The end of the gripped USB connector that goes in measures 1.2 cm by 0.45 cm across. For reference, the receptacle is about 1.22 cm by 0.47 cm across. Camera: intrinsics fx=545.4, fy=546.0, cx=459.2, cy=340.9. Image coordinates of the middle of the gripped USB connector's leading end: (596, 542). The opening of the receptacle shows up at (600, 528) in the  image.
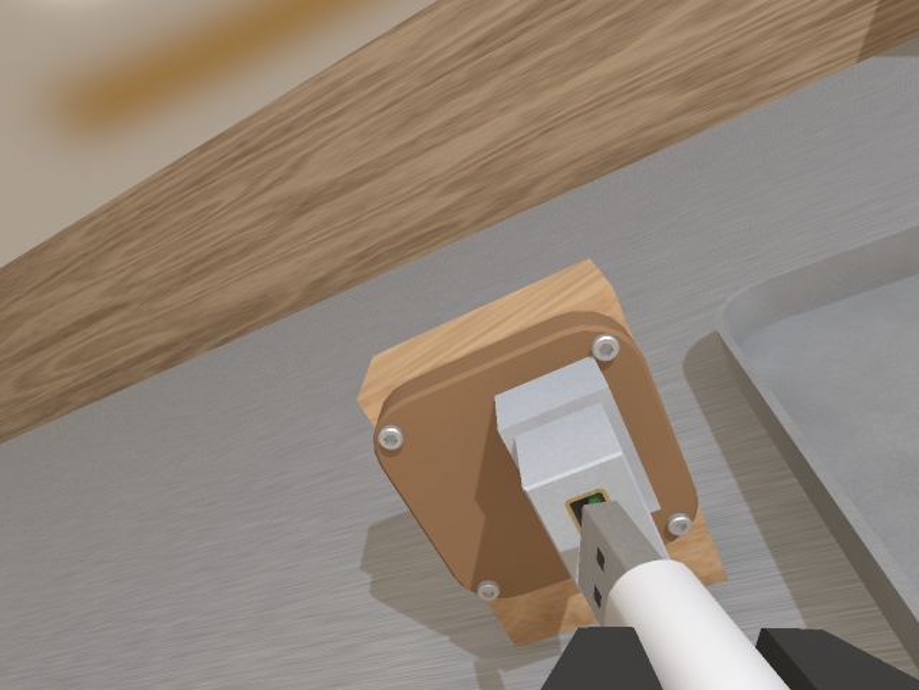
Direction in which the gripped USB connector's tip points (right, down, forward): [-0.19, -0.31, 0.93]

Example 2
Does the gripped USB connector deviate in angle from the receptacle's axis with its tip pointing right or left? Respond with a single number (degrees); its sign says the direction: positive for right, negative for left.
-13

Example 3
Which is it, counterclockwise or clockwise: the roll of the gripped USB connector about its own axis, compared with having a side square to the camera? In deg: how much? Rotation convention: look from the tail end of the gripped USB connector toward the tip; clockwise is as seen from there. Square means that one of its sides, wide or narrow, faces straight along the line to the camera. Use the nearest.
Clockwise, 30°

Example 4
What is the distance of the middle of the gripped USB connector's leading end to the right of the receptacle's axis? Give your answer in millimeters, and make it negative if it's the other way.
-1.0
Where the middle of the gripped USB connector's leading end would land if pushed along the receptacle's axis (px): (584, 501)
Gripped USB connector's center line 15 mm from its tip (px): (660, 642)
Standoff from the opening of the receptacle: 7.7 mm

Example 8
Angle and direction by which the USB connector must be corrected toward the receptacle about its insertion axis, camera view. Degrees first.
26° counterclockwise

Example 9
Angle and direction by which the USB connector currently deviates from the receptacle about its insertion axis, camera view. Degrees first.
26° clockwise

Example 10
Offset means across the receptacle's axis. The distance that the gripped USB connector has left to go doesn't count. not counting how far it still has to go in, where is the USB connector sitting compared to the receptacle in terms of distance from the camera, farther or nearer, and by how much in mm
nearer, 5.4 mm

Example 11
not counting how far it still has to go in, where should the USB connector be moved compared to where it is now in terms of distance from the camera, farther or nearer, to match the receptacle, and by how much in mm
farther, 5.4 mm
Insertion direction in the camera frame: [0.01, -0.40, 0.92]

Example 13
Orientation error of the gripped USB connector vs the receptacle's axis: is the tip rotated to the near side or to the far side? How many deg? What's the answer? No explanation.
Far side, 1°
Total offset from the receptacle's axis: 5.5 mm
